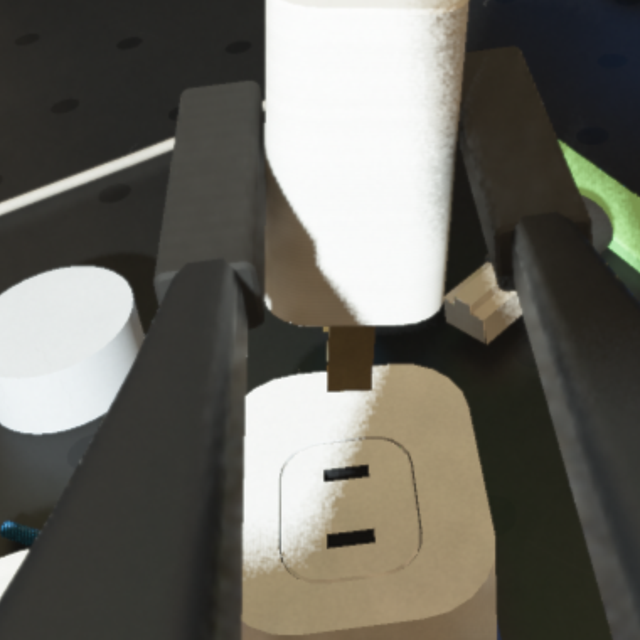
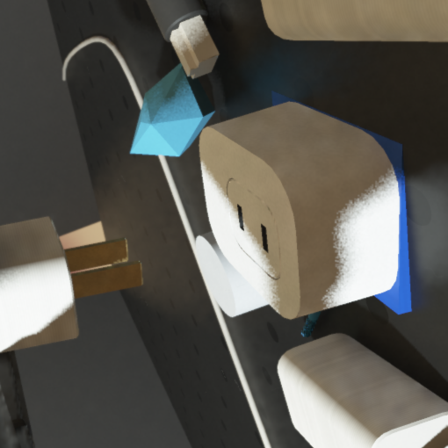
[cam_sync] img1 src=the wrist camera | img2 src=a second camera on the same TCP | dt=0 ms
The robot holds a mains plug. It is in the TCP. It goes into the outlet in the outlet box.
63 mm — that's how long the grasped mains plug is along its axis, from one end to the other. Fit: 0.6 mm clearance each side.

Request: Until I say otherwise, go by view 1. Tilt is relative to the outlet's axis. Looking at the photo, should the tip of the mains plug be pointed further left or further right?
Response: It should be pointed further right.
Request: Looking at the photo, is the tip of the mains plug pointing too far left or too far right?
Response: It's pointing too far left.
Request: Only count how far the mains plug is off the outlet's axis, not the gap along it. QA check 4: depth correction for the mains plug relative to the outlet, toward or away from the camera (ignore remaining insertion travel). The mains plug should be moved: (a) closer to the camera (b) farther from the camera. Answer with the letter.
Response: b
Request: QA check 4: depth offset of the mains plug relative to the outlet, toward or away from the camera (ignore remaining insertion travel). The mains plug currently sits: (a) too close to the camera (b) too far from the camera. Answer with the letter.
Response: a
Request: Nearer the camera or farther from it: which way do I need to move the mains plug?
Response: Farther from it.
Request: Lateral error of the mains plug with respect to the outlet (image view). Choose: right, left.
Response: Right
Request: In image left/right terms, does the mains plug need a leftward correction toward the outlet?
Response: Yes
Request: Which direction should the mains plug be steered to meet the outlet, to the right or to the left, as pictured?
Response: It should be steered to the left.
